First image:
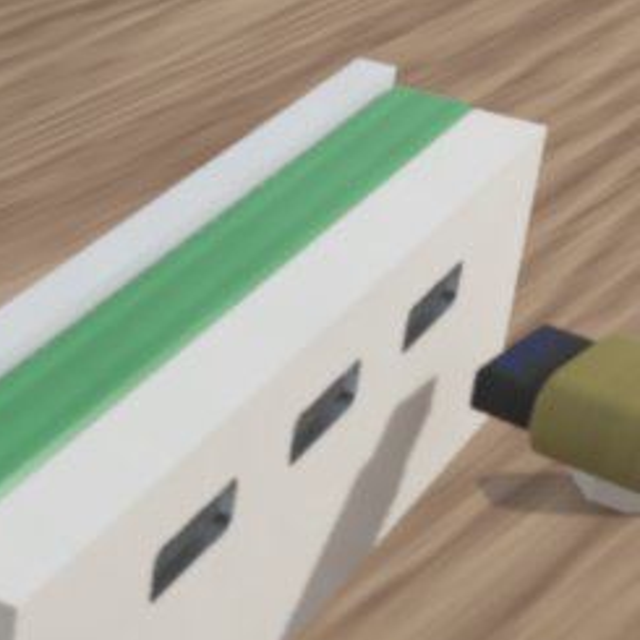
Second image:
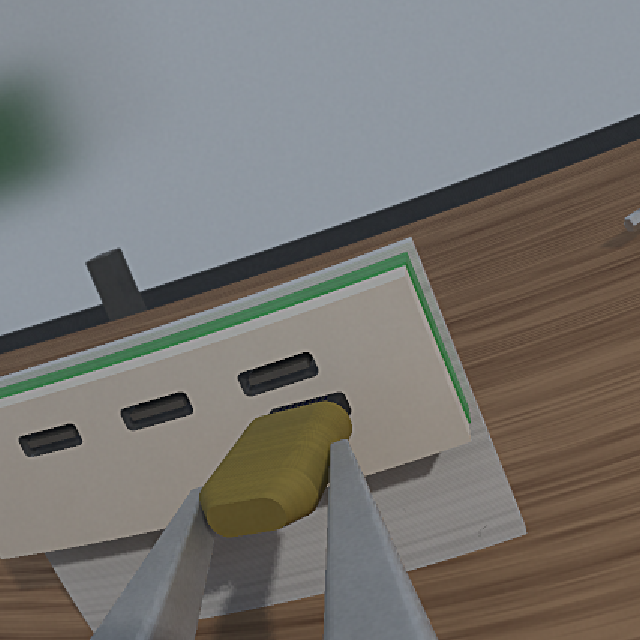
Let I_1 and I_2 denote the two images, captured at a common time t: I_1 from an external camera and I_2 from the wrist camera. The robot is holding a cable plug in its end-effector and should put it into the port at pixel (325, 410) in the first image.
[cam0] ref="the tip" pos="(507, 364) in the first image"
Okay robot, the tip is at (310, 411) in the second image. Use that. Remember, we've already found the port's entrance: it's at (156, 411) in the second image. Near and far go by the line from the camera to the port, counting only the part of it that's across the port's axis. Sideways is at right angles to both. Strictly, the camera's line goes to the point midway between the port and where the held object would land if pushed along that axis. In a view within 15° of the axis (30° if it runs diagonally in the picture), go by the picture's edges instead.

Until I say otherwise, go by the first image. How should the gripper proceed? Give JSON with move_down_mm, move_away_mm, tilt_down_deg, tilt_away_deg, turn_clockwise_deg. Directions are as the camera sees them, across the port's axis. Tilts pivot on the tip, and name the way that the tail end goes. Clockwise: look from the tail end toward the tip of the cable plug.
{"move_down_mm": 11.1, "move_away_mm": -36.6, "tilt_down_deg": -4, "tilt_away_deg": 8, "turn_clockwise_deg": 0}
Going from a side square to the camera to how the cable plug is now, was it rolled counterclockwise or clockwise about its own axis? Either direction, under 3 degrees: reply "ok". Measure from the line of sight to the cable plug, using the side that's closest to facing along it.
Counterclockwise
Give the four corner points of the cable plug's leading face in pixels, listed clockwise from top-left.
(474, 368), (547, 319), (538, 361), (466, 411)
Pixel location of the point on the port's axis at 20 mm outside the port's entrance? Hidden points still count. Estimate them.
(509, 471)
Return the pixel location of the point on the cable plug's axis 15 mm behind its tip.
(627, 409)
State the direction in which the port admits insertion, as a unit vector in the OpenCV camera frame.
[-0.81, -0.28, 0.51]
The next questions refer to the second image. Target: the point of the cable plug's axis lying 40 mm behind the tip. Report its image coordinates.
(248, 512)
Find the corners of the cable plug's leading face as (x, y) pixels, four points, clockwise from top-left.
(268, 409), (343, 389), (353, 413), (279, 431)
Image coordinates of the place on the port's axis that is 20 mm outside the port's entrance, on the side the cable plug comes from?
(128, 449)
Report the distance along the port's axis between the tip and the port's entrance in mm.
8.3 mm
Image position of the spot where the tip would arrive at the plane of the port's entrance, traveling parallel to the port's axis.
(315, 396)
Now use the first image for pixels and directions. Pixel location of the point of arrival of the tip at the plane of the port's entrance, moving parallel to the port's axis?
(440, 344)
